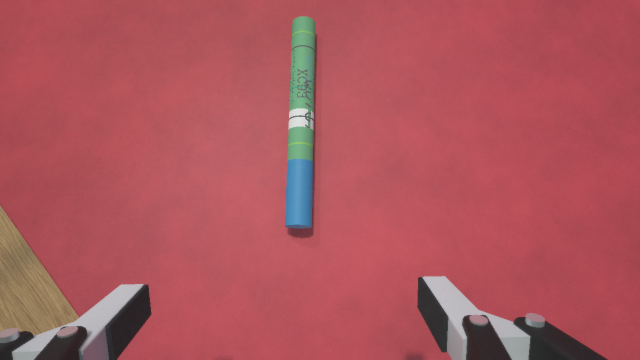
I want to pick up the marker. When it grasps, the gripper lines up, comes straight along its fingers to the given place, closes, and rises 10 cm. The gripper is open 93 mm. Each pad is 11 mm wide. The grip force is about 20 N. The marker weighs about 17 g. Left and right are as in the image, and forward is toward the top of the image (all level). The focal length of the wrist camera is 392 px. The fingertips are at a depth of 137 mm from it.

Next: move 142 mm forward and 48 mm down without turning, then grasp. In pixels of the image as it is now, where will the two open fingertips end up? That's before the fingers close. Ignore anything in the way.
(213, 29) and (380, 27)

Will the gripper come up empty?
Yes

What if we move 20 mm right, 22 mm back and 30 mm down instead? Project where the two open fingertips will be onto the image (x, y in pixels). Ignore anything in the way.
(223, 351) and (450, 344)

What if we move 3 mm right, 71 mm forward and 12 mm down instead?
(188, 121) and (407, 118)

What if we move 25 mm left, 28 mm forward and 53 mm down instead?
(148, 234) and (335, 230)

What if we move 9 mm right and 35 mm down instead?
(203, 295) and (417, 290)

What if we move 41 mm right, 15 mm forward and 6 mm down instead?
(272, 255) and (520, 249)

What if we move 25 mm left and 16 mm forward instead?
(85, 253) and (346, 246)

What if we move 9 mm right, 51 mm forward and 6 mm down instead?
(192, 164) and (427, 159)
